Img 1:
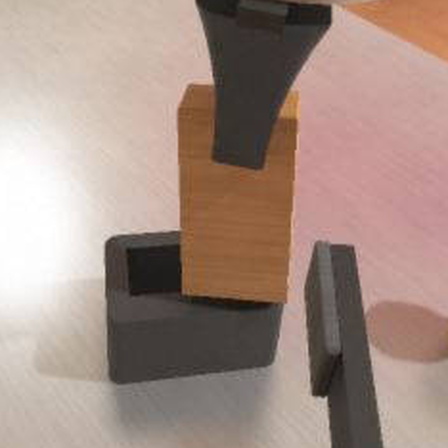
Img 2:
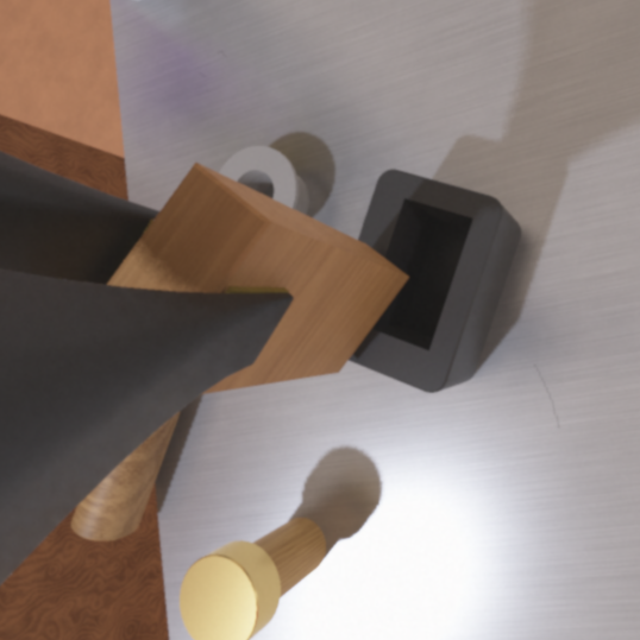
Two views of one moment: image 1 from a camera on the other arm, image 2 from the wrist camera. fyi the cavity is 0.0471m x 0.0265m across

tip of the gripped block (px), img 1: x=237, y=282
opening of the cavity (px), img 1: x=186, y=266
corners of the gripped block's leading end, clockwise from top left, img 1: x=193, y=263, x=288, y=271, x=285, y=303, x=184, y=294
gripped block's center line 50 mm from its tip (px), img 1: x=239, y=175
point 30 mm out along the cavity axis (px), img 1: x=189, y=210
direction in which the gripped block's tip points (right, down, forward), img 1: [-0.03, 0.89, 0.46]
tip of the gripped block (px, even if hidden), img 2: x=353, y=307
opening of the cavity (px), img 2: x=416, y=273
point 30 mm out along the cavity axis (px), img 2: x=375, y=261
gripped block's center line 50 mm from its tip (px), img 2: x=267, y=295
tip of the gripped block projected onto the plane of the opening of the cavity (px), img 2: x=360, y=308
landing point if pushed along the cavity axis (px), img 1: x=236, y=291

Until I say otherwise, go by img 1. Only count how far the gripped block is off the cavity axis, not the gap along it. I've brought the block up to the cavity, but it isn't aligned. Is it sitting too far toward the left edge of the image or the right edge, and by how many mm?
The right edge, 21.0 mm

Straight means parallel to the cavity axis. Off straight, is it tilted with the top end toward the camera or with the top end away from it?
Top away

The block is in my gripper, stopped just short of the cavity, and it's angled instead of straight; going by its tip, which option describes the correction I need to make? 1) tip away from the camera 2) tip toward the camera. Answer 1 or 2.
1

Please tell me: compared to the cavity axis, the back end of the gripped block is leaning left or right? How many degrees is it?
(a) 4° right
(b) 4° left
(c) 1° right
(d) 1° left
b

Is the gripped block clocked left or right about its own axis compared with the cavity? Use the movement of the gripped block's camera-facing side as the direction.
left

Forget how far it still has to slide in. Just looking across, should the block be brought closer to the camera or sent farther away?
farther away

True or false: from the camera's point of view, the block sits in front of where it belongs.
True
